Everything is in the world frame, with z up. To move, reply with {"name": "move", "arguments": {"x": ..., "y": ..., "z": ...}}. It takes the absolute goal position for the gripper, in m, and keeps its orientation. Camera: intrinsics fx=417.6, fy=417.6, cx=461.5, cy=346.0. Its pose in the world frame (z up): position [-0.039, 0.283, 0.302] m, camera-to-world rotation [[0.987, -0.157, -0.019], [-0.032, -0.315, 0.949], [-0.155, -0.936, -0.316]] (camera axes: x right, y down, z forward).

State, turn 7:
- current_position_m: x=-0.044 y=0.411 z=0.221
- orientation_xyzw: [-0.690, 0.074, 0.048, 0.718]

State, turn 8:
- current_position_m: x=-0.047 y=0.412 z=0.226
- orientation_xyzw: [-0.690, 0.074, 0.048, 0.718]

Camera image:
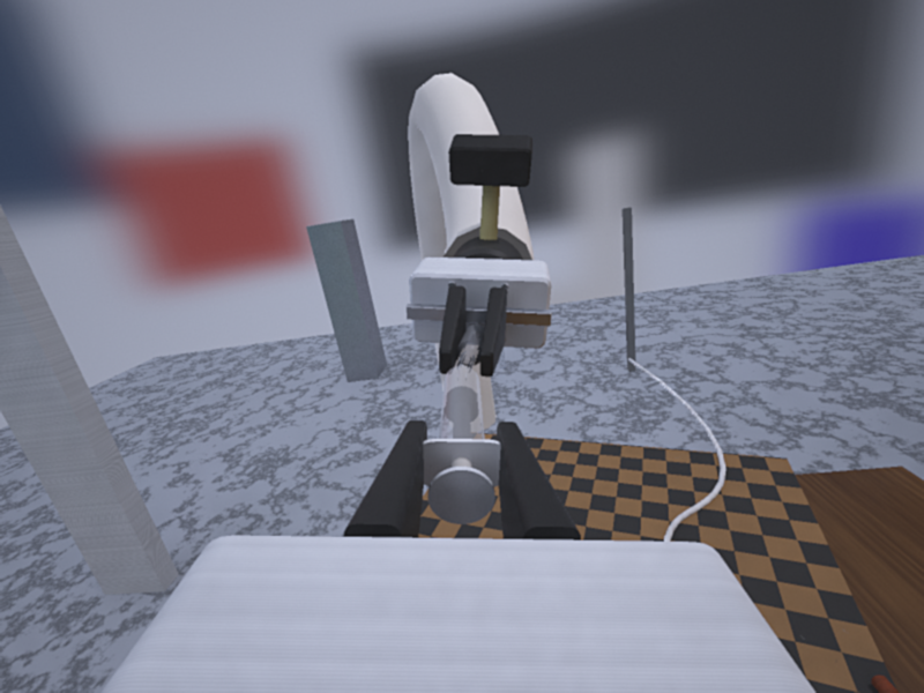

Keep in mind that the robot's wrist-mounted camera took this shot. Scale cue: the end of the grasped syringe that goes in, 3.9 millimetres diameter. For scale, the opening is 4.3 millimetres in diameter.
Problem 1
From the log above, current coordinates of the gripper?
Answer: x=-0.047 y=0.412 z=0.226
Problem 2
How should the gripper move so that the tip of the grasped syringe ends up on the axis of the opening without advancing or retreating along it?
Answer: {"name": "move", "arguments": {"x": -0.047, "y": 0.412, "z": 0.224}}
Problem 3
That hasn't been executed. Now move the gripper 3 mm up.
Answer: {"name": "move", "arguments": {"x": -0.047, "y": 0.412, "z": 0.229}}
